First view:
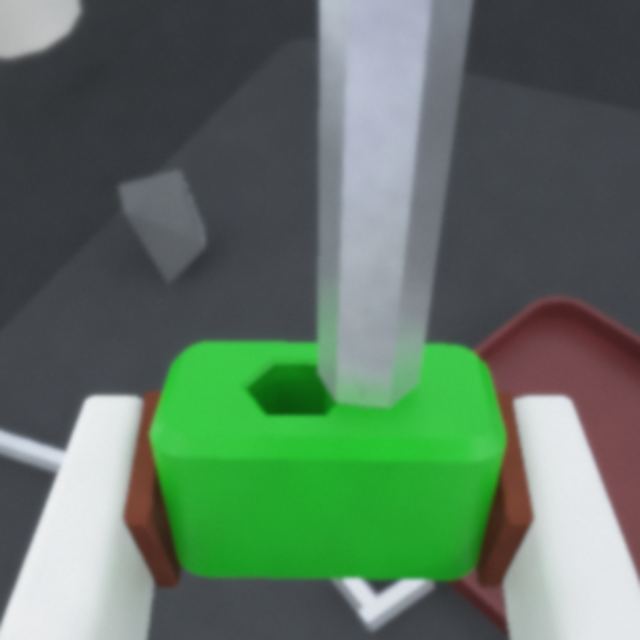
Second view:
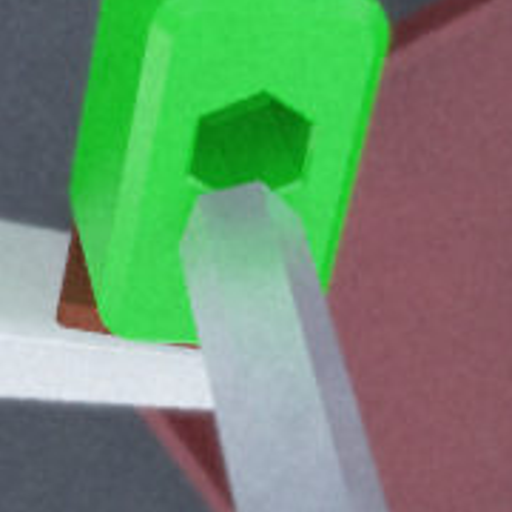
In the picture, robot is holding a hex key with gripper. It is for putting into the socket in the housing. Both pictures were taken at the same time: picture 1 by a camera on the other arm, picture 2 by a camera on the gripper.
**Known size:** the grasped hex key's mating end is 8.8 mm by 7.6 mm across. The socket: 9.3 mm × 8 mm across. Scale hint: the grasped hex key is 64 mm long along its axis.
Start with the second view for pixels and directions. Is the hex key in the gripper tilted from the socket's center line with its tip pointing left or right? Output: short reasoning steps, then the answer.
Tip at (238, 227)
20 mm back along its center line: (285, 409)
If it were straight, that would be at (300, 406)
The difference has a component of 14.6 px left
At about 15.81 px/mm, that's 14.6 / 15.81 = 0.9 mm
Its tail end leans asin(0.9 / 20) = 3° that way, so its tip points right
Answer: Right

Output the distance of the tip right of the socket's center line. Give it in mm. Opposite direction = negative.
-2.6

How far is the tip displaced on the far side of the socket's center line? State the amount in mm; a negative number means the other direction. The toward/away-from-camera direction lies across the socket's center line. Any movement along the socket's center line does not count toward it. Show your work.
The second view: tip at (238, 227), socket at (252, 152)
The first view: tip at (367, 382), socket at (297, 385)
Let g be the gap along the axis, d the offset away from the second view's camera, and s the offset to the right in the second view
s ≈ -2.6 mm
In the second view it looks 4.6 mm out along the axis: 0.58 g + 0.82 d + 0.01 s = 4.6
In the first view it looks 0.1 mm out along the axis: 0.83 g + 0.22 d + 0.52 s = 0.1
Solving: g = 0.3 mm, d = 5.4 mm
Answer: 5.4

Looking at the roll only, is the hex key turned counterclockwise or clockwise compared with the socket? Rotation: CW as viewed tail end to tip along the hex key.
Clockwise
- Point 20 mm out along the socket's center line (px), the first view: (289, 131)
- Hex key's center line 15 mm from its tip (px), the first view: (380, 209)
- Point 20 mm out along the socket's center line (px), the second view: (316, 327)
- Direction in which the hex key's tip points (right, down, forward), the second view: [-0.20, -0.58, 0.79]
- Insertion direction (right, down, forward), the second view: [-0.24, -0.57, 0.78]
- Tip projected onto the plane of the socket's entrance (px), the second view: (237, 224)
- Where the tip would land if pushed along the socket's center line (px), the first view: (367, 385)
